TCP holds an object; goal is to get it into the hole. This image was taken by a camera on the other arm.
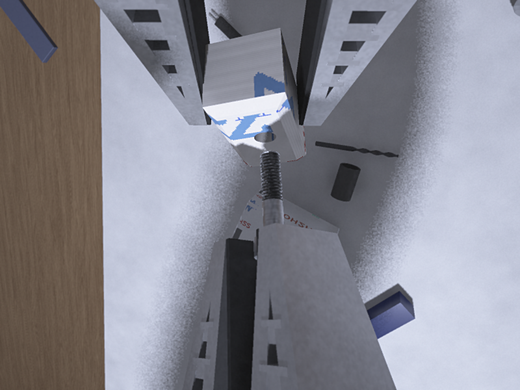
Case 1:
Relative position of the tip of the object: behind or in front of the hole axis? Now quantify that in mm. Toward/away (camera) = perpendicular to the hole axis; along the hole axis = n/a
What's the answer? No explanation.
In front, 2.1 mm

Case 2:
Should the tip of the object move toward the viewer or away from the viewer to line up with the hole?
Away
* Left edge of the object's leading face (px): (259, 155)
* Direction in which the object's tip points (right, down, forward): [-0.04, -0.95, 0.31]

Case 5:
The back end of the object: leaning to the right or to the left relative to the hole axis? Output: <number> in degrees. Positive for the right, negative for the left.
0
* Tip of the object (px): (269, 154)
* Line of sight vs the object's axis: 65 degrees
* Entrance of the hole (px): (265, 137)
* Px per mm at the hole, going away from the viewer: 2.3
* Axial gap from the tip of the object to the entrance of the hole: 4.9 mm
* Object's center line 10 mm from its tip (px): (272, 203)
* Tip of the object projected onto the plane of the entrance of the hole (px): (268, 132)
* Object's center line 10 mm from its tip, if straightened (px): (272, 203)
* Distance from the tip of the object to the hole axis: 2.3 mm
